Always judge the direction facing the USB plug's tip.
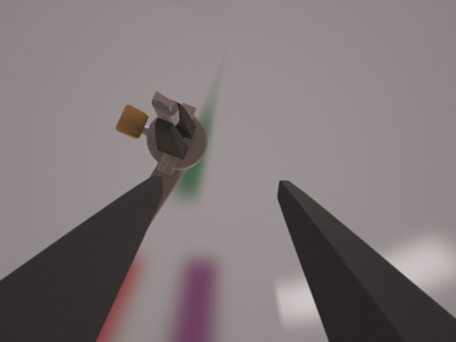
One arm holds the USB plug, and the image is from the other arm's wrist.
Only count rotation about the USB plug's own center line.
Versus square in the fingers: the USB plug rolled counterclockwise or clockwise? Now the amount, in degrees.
10° clockwise
